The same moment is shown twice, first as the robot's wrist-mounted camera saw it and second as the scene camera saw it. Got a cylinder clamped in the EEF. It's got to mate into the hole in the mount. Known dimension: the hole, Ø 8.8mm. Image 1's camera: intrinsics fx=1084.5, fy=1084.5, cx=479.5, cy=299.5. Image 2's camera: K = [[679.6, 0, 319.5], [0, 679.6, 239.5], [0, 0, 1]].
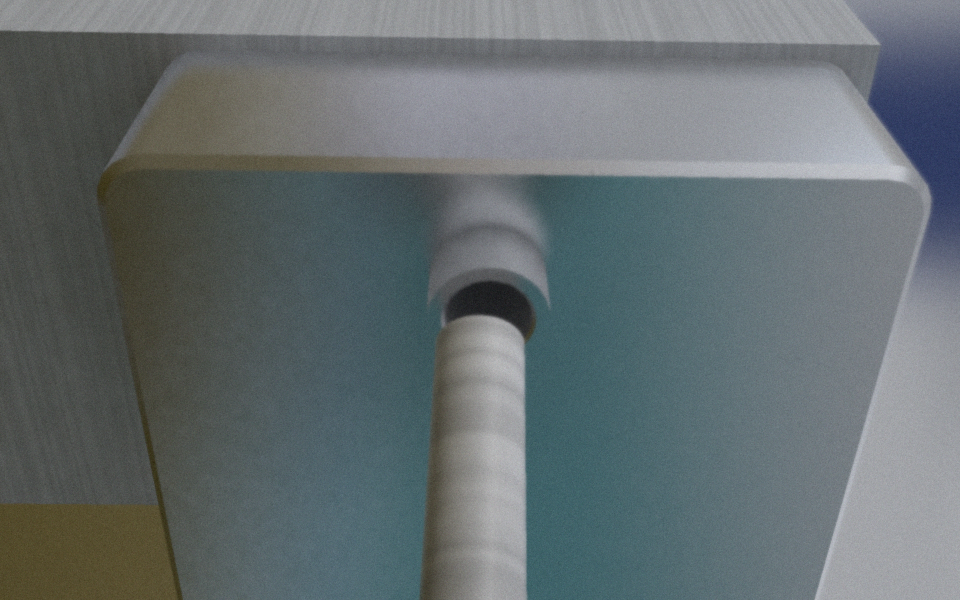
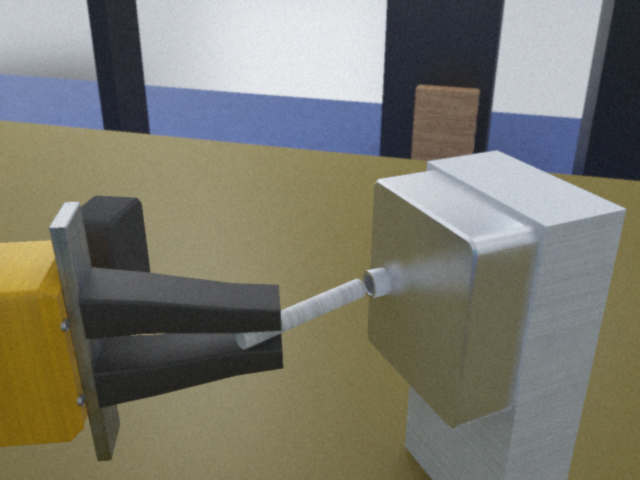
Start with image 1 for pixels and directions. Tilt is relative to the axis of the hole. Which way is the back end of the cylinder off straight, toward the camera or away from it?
Away from the camera, by 13°.

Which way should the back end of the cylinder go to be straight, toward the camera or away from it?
Toward the camera, by 13°.

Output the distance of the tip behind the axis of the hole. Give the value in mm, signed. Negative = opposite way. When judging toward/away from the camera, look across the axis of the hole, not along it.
-0.3

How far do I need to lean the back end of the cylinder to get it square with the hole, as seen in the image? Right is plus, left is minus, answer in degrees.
2°

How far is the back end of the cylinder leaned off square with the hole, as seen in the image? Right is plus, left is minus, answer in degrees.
-2°
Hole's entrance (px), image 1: [488, 320]
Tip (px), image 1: [479, 344]
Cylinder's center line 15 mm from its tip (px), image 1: [476, 477]
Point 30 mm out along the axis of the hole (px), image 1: [494, 545]
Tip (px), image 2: [359, 288]
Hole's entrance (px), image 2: [368, 284]
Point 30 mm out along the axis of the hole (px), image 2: [307, 298]
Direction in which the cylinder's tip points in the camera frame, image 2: [0.78, -0.28, 0.55]
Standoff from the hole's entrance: 4.6 mm
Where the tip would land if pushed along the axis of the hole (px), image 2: [368, 285]
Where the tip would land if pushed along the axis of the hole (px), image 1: [479, 317]
